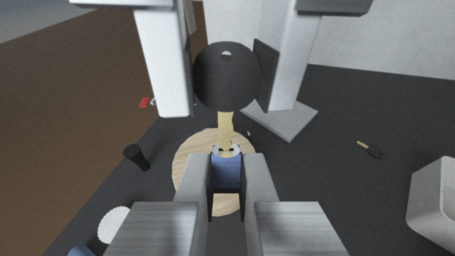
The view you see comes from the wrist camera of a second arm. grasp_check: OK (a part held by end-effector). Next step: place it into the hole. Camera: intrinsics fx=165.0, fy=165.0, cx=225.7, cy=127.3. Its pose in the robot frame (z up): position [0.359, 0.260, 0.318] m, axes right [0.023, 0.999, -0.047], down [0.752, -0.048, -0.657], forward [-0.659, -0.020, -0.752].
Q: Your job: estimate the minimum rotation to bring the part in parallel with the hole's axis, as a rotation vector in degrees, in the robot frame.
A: [0, 0, 0]
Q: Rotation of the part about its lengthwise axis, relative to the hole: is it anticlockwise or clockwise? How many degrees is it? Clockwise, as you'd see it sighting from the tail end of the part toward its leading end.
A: Unclear from this view: probably between 14.0 degrees clockwise and 15.0 degrees anticlockwise. A closer look or another angle would help.
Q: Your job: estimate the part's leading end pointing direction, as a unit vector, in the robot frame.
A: [0.39, -0.05, -0.92]
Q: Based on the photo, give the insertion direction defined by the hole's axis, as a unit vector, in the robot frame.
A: [0.39, -0.05, -0.92]
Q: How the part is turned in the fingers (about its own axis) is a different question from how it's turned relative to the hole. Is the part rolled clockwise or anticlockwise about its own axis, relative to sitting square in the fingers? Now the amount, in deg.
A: Unclear from this view: somewhere between 21.0 degrees clockwise and 8.0 degrees anticlockwise. A closer look or another angle would help.
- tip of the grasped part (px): (226, 149)
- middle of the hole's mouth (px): (226, 149)
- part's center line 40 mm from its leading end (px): (226, 56)
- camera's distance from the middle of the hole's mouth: 7.8 cm
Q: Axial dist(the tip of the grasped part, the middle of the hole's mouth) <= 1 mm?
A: yes
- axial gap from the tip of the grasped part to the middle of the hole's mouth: 0 mm
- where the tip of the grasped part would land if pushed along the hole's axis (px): (226, 149)
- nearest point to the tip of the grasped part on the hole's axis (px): (226, 149)
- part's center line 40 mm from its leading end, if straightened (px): (226, 56)
